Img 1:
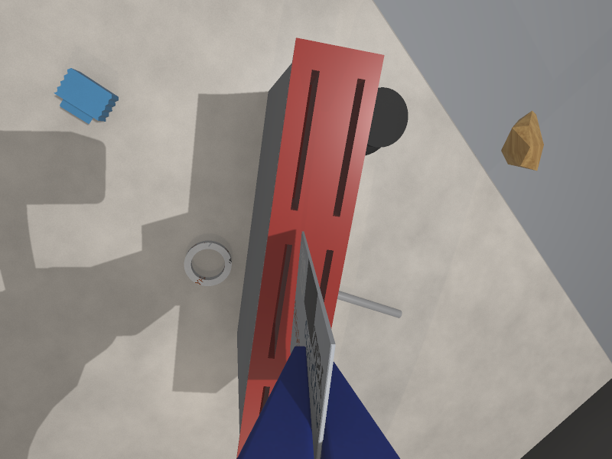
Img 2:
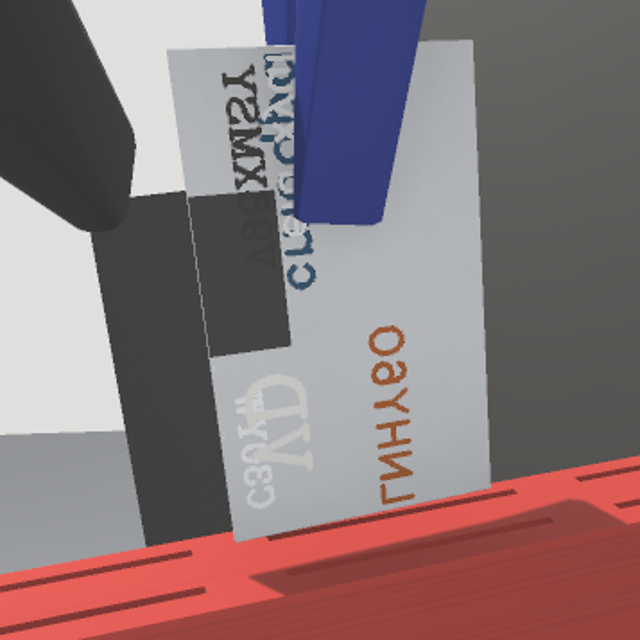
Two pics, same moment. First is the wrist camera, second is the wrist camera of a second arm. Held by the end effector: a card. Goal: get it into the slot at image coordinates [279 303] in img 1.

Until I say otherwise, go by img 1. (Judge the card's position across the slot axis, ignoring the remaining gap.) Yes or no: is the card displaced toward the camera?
Yes
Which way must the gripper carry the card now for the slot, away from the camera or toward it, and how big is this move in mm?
Away from the camera, 8 mm.
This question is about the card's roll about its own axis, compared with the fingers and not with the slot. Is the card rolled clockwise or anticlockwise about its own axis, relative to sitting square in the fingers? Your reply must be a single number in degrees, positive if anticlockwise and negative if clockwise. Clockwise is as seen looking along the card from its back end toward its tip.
-3
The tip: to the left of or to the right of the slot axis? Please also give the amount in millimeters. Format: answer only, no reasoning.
right, 8 mm
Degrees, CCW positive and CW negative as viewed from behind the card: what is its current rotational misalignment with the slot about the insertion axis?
3°
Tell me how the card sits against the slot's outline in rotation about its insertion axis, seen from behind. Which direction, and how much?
Counterclockwise, 3 degrees
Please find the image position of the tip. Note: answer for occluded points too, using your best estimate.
(296, 291)
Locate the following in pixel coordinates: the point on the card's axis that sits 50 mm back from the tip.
(304, 359)
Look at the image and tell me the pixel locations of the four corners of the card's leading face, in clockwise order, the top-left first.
(301, 234), (303, 234), (292, 344), (290, 344)
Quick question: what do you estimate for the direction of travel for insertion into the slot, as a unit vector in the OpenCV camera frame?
[-0.07, -0.23, 0.97]
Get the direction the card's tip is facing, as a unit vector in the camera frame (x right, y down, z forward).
[-0.07, -0.23, 0.97]
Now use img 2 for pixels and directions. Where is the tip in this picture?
(368, 513)
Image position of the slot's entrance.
(425, 545)
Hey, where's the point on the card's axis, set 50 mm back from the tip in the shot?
(346, 259)
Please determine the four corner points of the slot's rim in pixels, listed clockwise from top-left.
(285, 570), (548, 516), (555, 522), (288, 576)
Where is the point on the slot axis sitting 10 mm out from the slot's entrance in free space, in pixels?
(422, 498)
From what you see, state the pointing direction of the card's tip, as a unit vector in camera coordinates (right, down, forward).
[0.05, 0.93, 0.36]
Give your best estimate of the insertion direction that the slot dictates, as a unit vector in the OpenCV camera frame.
[0.05, 0.93, 0.36]
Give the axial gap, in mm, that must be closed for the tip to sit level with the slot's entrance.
6 mm
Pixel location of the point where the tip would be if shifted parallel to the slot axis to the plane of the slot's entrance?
(371, 542)
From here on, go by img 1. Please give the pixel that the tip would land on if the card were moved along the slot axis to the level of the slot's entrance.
(296, 286)
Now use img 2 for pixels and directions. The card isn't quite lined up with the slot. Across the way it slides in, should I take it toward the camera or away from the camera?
toward
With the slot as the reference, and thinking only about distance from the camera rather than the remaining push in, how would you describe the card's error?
Further from the camera than the target
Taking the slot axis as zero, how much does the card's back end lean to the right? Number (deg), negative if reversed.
0
